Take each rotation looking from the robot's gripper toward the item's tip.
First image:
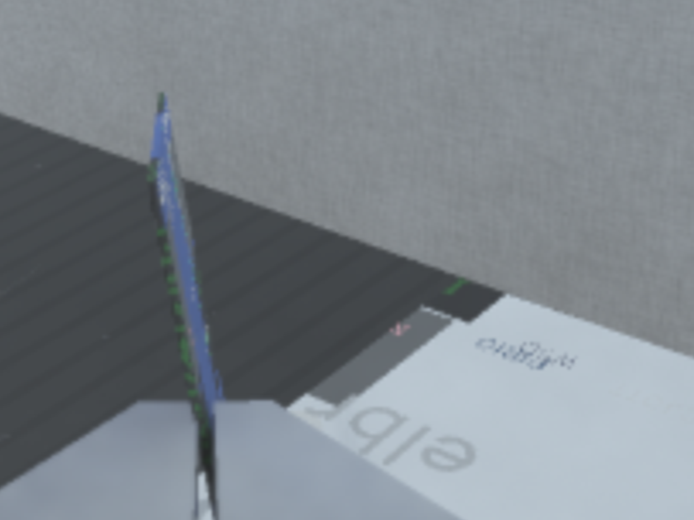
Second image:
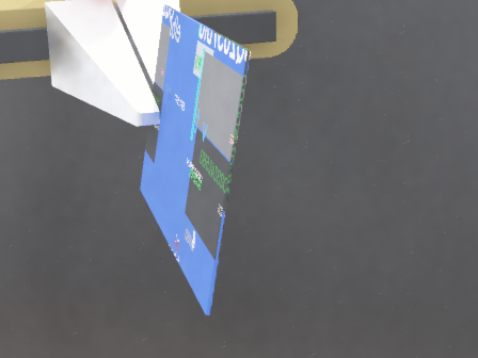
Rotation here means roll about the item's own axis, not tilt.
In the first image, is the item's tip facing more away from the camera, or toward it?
away
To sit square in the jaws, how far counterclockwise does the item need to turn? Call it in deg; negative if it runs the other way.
-11
